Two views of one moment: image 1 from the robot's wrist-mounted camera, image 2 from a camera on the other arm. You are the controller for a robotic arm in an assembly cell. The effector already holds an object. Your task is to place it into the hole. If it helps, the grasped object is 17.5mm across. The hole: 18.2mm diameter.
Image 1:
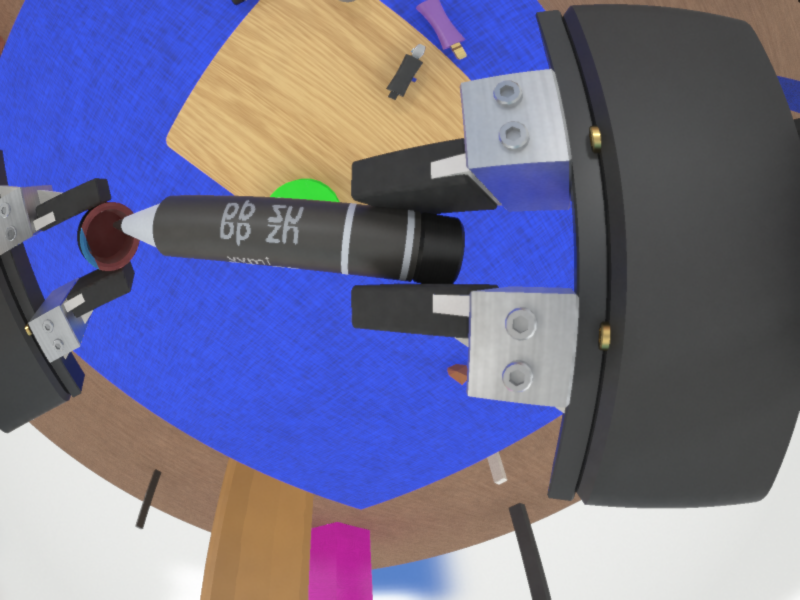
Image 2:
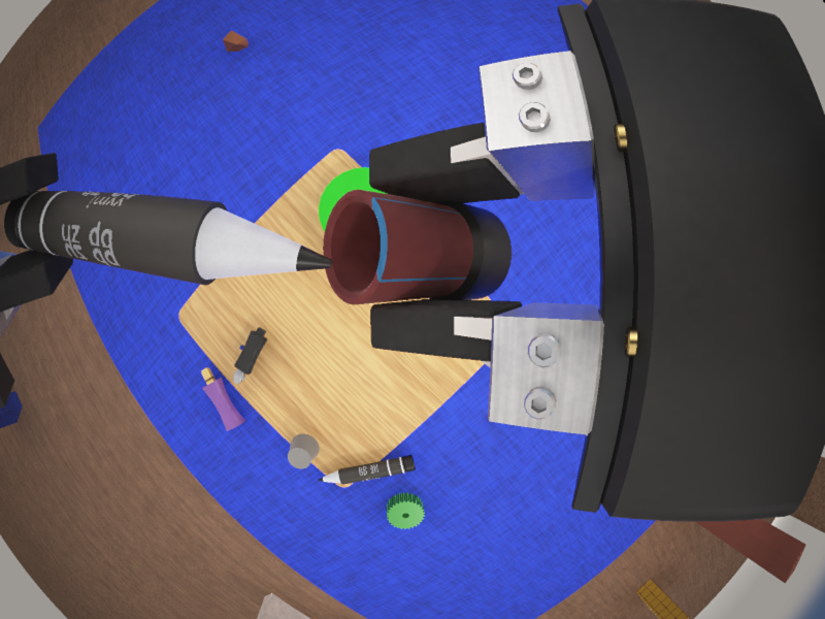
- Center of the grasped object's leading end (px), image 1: (114, 224)
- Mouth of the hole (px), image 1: (110, 236)
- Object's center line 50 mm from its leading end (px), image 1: (242, 229)
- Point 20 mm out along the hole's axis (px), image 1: (116, 239)
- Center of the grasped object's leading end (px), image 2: (331, 264)
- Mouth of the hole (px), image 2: (349, 246)
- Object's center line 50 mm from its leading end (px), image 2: (130, 231)
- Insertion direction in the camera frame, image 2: [0.75, -0.09, 0.66]
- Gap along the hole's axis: 2.8 mm
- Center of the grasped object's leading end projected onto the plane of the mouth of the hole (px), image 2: (343, 263)
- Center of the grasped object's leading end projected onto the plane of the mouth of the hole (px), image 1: (113, 224)
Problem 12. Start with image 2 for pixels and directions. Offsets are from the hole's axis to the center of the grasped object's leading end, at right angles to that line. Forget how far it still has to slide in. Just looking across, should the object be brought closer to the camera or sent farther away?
closer
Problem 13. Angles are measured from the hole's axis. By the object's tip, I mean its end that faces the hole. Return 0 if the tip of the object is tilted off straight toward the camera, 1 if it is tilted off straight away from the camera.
0
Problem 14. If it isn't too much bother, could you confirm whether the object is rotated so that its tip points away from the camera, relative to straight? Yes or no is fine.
No
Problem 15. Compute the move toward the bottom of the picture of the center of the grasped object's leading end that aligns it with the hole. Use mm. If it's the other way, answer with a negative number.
-3.4
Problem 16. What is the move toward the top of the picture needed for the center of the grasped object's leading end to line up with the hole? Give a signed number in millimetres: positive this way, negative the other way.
+3.4
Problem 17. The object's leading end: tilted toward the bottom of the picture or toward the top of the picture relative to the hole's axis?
Down
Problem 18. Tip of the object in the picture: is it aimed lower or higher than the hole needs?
lower
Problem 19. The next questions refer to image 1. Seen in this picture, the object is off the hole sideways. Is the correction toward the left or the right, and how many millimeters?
Toward the left, 1.8 mm
